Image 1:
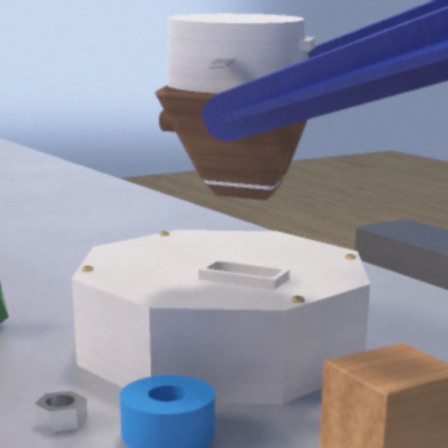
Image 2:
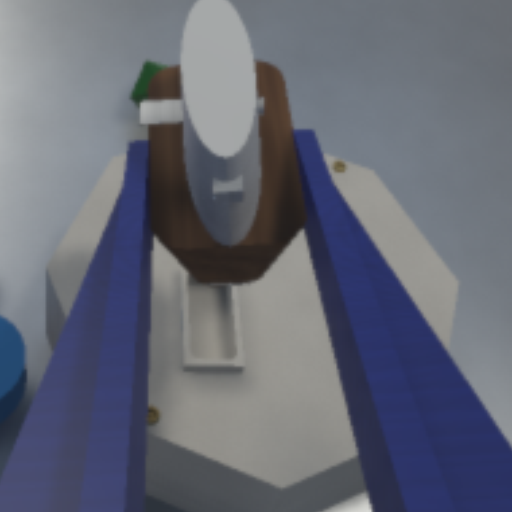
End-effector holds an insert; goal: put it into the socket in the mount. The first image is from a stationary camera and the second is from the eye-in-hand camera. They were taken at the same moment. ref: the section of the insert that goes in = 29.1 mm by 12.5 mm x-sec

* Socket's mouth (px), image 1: [244, 268]
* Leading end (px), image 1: [244, 193]
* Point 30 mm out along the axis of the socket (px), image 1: [245, 195]
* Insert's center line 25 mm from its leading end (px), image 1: [240, 130]
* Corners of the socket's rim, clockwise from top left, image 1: [204, 268], [217, 260], [284, 269], [272, 277]
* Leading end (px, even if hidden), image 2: [226, 249]
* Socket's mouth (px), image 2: [211, 312]
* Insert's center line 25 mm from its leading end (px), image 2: [223, 188]
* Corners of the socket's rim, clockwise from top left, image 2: [186, 269], [229, 270], [237, 359], [190, 358]
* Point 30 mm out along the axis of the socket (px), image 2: [226, 251]
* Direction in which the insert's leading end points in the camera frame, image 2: [0.06, 0.71, 0.70]
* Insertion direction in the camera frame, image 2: [-0.12, 0.71, 0.69]
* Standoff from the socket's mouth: 30.6 mm
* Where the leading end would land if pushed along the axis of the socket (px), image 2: [210, 312]
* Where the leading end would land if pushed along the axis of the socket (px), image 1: [243, 269]

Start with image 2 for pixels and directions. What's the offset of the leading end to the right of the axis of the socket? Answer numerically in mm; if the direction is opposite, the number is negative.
-0.3

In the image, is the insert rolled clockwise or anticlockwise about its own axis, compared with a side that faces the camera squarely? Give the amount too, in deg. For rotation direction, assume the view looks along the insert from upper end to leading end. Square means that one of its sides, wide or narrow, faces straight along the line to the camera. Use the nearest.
2° anticlockwise

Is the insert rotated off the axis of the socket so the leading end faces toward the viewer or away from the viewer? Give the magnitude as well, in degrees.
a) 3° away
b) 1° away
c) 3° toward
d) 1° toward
a

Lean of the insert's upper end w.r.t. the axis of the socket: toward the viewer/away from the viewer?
Toward

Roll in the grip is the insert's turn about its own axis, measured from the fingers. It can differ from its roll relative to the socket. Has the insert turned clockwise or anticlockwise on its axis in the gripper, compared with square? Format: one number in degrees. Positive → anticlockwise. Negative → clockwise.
0

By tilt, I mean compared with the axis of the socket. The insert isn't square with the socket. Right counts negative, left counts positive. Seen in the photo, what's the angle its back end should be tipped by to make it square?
-10°

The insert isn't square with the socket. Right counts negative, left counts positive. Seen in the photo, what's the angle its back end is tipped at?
10°

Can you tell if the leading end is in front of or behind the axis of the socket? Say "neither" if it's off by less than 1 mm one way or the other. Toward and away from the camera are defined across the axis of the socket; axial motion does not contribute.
neither
